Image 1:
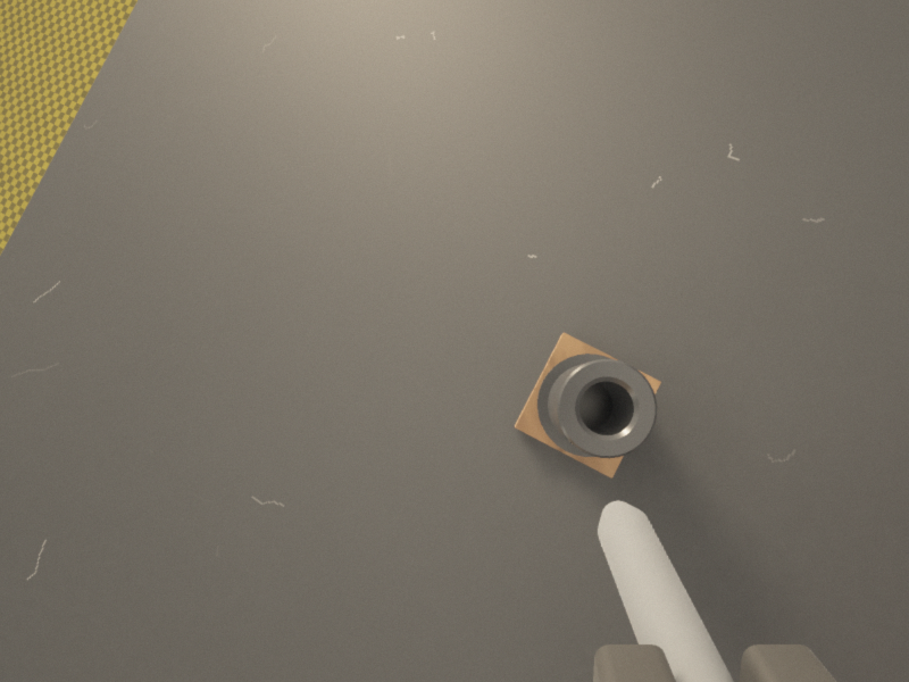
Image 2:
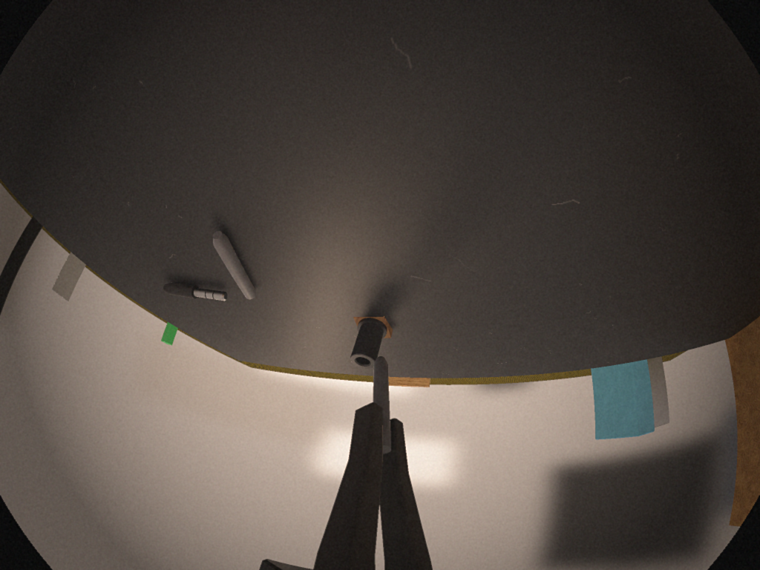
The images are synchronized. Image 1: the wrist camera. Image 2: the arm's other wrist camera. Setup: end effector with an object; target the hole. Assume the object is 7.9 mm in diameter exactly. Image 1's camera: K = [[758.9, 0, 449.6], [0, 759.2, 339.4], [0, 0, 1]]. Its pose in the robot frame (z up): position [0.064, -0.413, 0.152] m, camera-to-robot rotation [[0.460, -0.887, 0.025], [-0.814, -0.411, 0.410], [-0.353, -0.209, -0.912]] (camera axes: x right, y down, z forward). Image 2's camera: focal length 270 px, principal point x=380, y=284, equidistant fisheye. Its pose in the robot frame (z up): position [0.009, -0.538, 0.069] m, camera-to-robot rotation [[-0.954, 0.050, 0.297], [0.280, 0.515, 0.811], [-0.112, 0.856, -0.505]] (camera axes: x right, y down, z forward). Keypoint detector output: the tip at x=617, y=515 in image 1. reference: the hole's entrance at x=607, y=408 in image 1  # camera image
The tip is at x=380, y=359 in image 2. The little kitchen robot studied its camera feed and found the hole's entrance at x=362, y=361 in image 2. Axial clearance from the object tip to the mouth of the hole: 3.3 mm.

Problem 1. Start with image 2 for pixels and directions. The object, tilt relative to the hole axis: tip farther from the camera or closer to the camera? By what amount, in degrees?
Farther, 17°
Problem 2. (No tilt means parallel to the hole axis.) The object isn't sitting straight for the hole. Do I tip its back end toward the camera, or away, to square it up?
Away
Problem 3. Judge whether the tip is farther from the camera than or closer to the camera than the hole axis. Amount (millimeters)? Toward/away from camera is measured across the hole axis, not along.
Closer, 13.2 mm
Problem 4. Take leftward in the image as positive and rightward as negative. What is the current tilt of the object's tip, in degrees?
9°
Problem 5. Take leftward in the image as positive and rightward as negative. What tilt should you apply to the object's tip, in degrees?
-9°
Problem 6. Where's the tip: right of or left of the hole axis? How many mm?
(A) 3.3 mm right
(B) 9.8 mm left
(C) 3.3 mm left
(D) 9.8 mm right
D
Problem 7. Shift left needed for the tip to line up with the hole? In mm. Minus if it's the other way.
9.8
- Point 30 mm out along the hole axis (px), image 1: x=641, y=414
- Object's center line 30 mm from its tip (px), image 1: x=672, y=637
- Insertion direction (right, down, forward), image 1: [0.07, 0.06, 1.00]
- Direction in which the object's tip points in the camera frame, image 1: [0.00, -0.25, 0.97]
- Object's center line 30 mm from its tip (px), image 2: x=381, y=400
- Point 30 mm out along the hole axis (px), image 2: x=349, y=405
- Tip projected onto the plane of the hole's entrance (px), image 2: x=381, y=354
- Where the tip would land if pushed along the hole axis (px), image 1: x=614, y=511
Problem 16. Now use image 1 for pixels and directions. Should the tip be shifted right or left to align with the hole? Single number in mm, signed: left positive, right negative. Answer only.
0.9
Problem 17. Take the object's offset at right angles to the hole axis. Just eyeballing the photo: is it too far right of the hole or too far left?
It's too far right.
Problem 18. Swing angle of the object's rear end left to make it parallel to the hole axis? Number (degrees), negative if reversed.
4
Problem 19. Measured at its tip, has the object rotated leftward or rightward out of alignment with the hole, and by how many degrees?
Leftward, 4°
